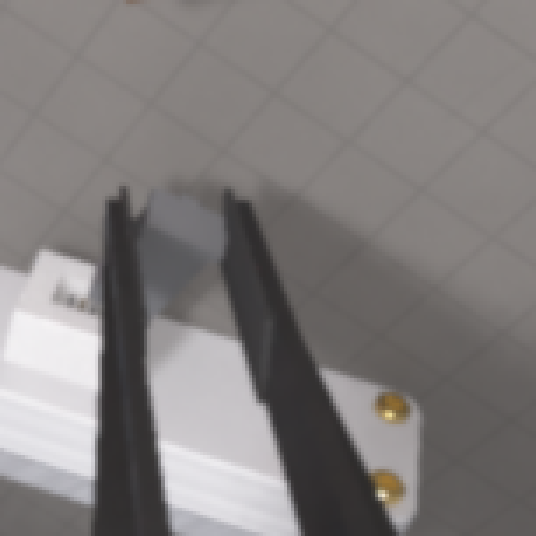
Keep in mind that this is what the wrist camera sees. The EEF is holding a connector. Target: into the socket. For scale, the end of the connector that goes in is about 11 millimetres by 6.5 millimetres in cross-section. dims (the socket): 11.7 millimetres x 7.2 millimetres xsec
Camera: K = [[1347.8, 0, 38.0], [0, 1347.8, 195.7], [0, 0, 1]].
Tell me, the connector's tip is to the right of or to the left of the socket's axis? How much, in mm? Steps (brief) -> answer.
Tip at (121, 295), socket at (89, 298)
Gap along the axis ≈ 3.7 mm
Pushed straight in, it lands at (116, 311)
Its miss has a component of 29.1 px to the right
Scale that way ≈ 6.14 px/mm
Offset = 29.1 / 6.14 = 4.7 mm
=> right, 4.7 mm
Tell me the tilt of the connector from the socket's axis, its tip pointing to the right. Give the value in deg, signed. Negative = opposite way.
-15
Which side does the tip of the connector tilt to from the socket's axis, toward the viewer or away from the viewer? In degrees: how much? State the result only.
away, 16°
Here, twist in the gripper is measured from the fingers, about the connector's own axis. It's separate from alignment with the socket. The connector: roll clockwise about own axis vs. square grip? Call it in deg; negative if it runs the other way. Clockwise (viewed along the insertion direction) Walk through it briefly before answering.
Across its tip, its midline runs from (90, 282) to (151, 307)
Square in the fingers, that would run from (89, 289) to (152, 300)
So it's rolled about 14° clockwise
=> 14
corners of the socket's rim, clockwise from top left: (61, 274), (128, 295), (119, 323), (50, 301)
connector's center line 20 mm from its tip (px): (174, 237)
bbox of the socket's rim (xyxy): [50, 274, 128, 323]
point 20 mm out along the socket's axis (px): (115, 206)
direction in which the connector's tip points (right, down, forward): [-0.35, 0.49, 0.80]
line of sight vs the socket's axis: 48°
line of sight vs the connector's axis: 36°
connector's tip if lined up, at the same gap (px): (94, 282)
